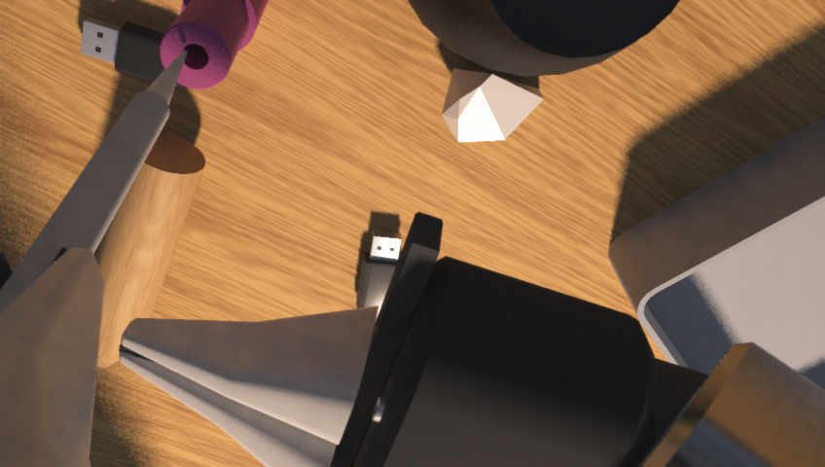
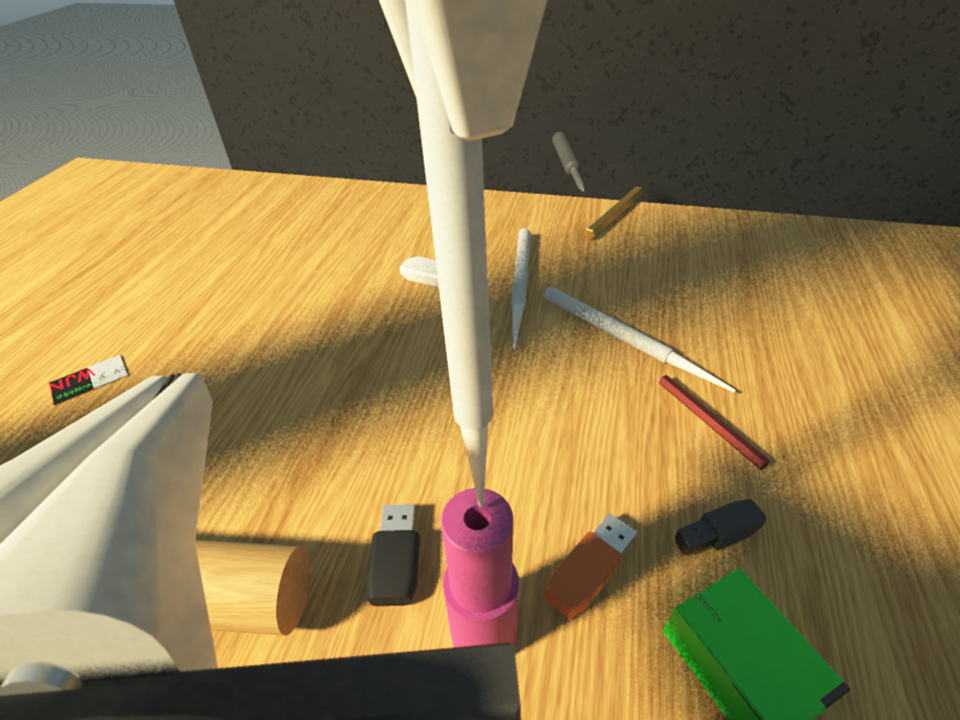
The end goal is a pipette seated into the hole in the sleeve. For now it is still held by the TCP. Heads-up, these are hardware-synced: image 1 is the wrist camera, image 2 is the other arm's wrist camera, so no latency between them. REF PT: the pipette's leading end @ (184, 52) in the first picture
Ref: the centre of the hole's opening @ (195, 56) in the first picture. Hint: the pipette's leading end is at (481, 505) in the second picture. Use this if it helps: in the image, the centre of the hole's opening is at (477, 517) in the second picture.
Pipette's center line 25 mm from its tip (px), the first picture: (160, 91)
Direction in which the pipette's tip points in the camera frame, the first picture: [-0.06, -0.56, 0.83]
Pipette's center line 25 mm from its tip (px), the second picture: (476, 441)
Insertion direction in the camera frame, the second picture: [0.03, 0.73, 0.69]
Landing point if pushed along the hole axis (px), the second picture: (481, 509)
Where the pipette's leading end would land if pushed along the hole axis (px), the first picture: (186, 50)

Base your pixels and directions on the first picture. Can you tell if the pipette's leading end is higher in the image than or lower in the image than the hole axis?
Higher

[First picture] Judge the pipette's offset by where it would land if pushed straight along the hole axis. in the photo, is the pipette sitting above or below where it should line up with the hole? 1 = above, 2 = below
1

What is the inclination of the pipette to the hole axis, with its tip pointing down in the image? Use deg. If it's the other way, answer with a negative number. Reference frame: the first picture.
-1.1

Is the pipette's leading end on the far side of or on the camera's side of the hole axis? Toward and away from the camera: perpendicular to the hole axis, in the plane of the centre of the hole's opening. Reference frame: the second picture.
Far side
